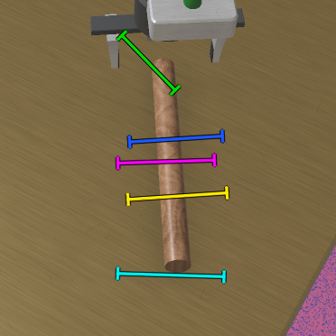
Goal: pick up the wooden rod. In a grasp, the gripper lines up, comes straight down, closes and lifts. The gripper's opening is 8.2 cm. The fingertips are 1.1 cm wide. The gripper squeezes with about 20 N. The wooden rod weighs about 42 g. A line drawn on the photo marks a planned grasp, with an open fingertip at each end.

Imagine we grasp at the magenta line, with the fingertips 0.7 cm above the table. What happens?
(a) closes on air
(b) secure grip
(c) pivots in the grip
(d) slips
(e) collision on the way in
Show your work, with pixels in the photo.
Open fingertips: (117, 163) and (214, 160)
Way in: clear.
The fingers overlap it by 1.4 cm from their tips.
Width at the pads: 2.0 cm
Once gripped, the pads press on it head-on.
Weight: about 42 g
Center of mass: (169, 158), 0.1 cm horizontally from the middle of where it's gripped
The pads can hold that.
Answer: b
